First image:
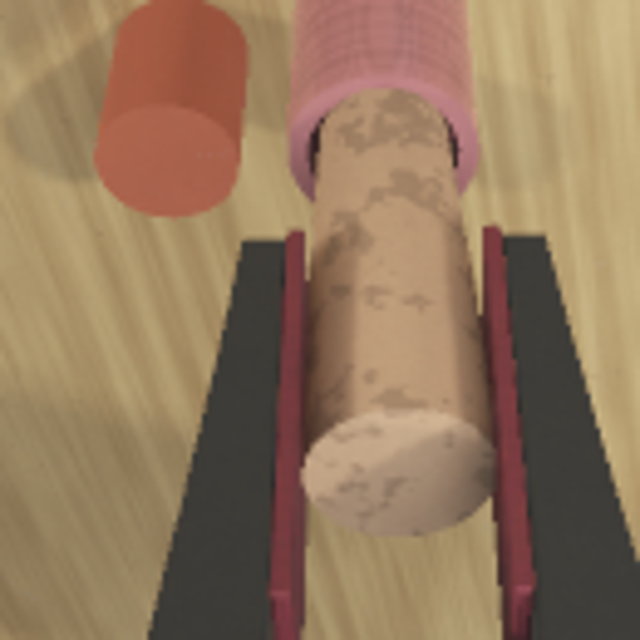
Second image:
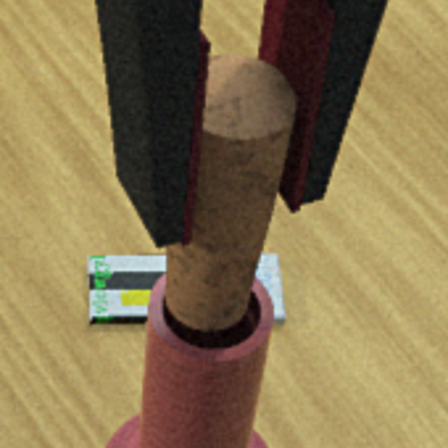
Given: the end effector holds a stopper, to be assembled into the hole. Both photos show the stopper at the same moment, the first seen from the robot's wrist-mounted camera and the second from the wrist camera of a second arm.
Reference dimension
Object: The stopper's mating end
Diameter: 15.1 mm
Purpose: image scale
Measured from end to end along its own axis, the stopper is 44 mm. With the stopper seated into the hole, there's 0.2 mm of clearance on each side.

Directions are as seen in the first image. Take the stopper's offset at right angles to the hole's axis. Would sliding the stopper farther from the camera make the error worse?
No
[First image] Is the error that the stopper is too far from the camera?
No
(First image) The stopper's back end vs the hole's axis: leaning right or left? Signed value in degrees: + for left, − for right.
-1.3
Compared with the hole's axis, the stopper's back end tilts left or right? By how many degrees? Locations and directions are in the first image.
right, 1.3 deg
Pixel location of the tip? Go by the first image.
(383, 139)
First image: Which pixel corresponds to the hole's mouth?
(383, 154)
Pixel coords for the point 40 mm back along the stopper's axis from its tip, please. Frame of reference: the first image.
(399, 438)
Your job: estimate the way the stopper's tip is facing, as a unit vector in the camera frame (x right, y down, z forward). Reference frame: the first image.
[-0.05, -0.68, 0.73]
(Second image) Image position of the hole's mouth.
(211, 308)
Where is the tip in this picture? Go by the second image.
(206, 297)
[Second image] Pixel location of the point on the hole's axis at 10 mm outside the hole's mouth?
(216, 268)
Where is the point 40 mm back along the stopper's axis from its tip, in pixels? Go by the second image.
(233, 116)
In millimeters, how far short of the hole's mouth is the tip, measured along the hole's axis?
0.3 mm
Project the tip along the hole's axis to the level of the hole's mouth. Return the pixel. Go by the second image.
(206, 298)
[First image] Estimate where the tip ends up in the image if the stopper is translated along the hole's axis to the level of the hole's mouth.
(383, 137)
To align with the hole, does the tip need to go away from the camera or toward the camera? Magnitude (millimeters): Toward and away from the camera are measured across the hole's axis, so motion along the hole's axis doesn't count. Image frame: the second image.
toward, 1.9 mm
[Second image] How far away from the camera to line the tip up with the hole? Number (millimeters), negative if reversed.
-1.9
